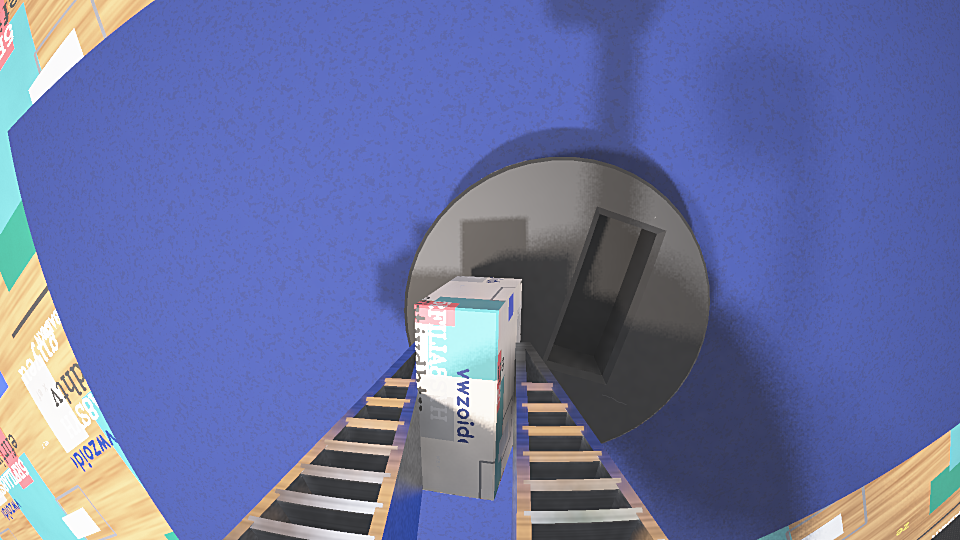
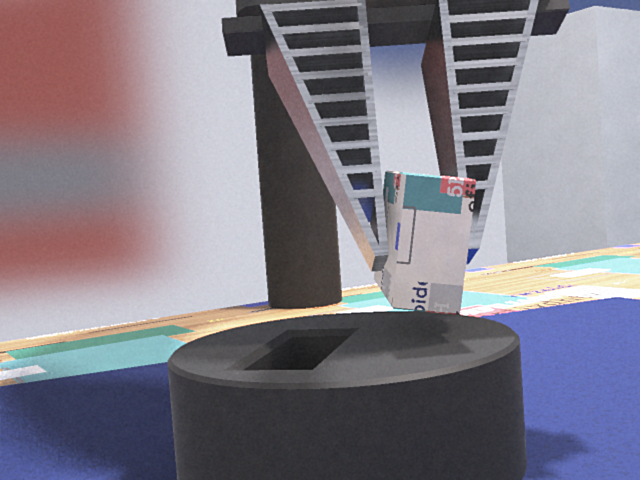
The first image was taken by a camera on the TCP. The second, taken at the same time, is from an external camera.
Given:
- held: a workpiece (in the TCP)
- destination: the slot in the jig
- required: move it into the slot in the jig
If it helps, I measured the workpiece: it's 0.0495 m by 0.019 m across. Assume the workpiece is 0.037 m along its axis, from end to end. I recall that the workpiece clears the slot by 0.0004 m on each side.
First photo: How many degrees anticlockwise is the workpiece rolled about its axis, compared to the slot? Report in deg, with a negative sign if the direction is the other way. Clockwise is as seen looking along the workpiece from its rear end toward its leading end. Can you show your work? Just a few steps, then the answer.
Across its leading end, its midline runs from (459, 355) to (518, 360)
Matched to the slot, that would run from (460, 347) to (516, 368)
So it's rolled about 17° anticlockwise
So: +17

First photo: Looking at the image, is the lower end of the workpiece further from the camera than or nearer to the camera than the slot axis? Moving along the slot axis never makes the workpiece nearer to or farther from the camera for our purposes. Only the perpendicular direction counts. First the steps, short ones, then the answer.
The first photo: leading end at (488, 357), slot at (603, 300)
The second photo: leading end at (412, 295), slot at (298, 347)
Let g be the gap along the axis, d the offset away from the first photo's camera, and s the offset to the right in the first photo
s ≈ -38.5 mm
In the first photo it looks -5.0 mm out along the axis: 0.34 g + 0.87 d + 0.35 s = -5.0
In the second photo it looks 12.7 mm out along the axis: 0.98 g + 0.19 d - 0.05 s = 12.7
Solving: g = 9.9 mm, d = 5.9 mm
So: further

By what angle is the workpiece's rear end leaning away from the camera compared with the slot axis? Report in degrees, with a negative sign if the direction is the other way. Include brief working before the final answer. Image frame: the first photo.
Leading end at (488, 357)
30 mm back along its center line: (463, 398)
If it were straight, that would be at (483, 405)
The difference has a component of 9.8 px nearer to the camera
At about 3.63 px/mm, that's 9.8 / 3.63 = 2.7 mm
Its rear end leans asin(2.7 / 30) = 5° that way, so its leading end points further from the camera
So: -5

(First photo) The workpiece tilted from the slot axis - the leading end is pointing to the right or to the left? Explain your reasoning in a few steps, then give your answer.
Leading end at (488, 357)
30 mm back along its center line: (463, 398)
If it were straight, that would be at (483, 405)
The difference has a component of 18.0 px to the left
At about 4.03 px/mm, that's 18.0 / 4.03 = 4.5 mm
Its rear end leans asin(4.5 / 30) = 9° that way, so its leading end points to the right
So: right
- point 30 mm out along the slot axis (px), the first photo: (625, 333)
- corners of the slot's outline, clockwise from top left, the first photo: (600, 214), (658, 234), (603, 378), (547, 362)
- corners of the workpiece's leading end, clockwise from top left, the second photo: (375, 280), (427, 285), (458, 314), (393, 308)
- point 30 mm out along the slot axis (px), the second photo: (290, 242)
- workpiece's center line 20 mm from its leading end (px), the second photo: (419, 231)
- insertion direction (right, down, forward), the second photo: [0.07, 1.00, 0.06]
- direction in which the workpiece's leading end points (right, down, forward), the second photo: [-0.10, 0.99, 0.10]
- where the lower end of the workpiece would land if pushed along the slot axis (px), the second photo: (414, 327)
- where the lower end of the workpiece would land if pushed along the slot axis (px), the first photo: (489, 345)

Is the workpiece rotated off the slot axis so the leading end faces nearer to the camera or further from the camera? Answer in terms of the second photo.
further

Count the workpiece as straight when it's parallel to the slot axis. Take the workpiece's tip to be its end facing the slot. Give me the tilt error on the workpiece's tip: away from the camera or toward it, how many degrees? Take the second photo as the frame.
Away from the camera, 2°

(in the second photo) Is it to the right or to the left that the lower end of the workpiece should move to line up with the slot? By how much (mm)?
34.5 mm left

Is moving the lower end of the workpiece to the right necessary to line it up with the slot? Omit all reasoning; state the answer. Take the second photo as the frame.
no
